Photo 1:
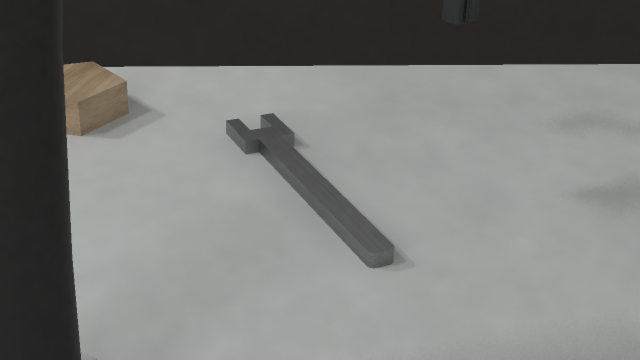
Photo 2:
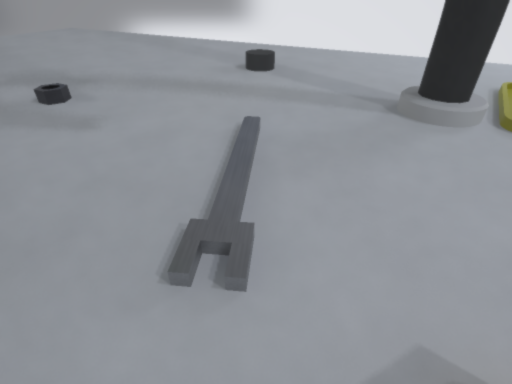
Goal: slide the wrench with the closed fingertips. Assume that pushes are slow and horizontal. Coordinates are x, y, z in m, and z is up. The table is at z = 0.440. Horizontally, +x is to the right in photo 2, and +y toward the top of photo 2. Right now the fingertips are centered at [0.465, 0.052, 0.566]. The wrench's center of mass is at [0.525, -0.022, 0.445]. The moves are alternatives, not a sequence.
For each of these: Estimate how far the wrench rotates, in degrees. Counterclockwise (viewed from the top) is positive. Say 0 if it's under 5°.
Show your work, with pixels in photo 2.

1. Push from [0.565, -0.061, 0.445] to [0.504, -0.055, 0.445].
Center of mass: [236, 178]
Path: [295, 211] to [201, 205]
Looking along the push, its line passes 0.035 m left of the center of mass.
Pushing on the left turns it clockwise.
Answer: -18

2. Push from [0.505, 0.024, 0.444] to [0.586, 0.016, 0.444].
Center of mass: [236, 178]
Path: [215, 150] to [309, 155]
Looking along the push, its line passes 0.044 m left of the center of mass.
Pushing on the left turns it clockwise.
Answer: -37

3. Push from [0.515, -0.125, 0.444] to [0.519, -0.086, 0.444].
Center of mass: [236, 178]
Path: [203, 300] to [219, 240]
The line of the push goes through the center of mass.
That leaves almost no lever to turn it.
Answer: 0

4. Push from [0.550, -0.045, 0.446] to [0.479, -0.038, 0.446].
Center of mass: [236, 178]
Path: [271, 196] to [168, 189]
Looking along the push, its line passes 0.021 m left of the center of mass.
Pushing on the left turns it clockwise.
Answer: -31

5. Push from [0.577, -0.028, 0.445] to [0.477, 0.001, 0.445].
Center of mass: [236, 178]
Path: [306, 183] to [178, 163]
Looking along the push, its line passes 0.008 m right of the center of mass.
Pushing on the right turns it counterclockwise.
Answer: 24
